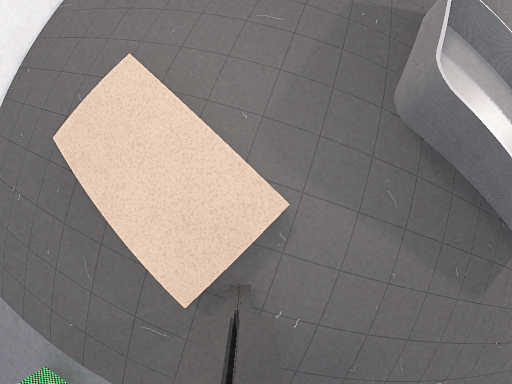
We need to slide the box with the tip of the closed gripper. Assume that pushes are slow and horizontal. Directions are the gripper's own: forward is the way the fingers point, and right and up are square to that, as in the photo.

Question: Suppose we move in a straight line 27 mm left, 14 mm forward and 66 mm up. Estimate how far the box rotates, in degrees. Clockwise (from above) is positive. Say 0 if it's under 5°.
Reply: -11
